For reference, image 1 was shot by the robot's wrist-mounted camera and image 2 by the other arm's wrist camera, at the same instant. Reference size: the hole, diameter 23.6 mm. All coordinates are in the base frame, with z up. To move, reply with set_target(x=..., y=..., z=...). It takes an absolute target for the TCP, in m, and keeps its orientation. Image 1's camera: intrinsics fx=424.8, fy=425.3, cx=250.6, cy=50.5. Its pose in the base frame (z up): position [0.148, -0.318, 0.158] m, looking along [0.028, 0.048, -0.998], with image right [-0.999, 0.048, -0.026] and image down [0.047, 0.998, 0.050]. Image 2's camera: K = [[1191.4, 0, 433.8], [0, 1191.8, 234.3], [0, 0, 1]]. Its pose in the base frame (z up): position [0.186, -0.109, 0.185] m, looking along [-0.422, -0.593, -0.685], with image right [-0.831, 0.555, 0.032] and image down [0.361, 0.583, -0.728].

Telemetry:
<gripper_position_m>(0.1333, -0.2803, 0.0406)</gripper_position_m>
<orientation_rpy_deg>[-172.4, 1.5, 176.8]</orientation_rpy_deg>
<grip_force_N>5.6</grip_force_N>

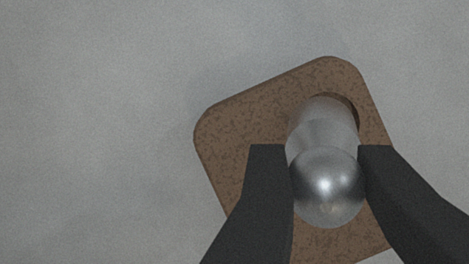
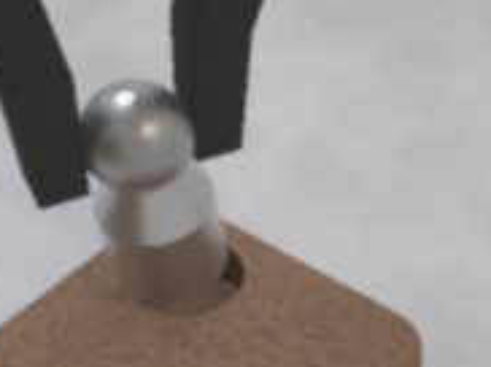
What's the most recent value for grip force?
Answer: 5.6 N
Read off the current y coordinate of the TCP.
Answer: -0.2803 m
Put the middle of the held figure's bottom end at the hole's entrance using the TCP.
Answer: set_target(x=0.1302, y=-0.2800, z=0.0340)
